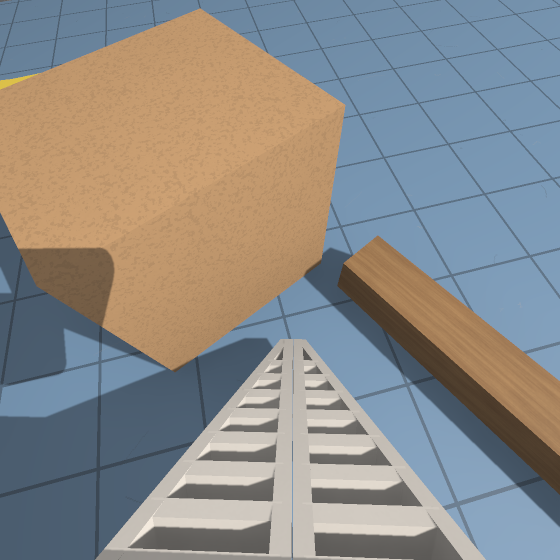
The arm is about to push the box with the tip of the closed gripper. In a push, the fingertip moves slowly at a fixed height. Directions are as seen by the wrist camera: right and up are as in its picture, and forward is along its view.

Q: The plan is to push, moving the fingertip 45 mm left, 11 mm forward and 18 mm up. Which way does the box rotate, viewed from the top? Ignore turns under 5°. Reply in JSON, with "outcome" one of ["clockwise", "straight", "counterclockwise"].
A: {"outcome": "clockwise"}

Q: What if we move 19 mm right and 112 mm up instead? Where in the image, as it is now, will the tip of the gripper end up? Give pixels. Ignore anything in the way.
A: (341, 72)
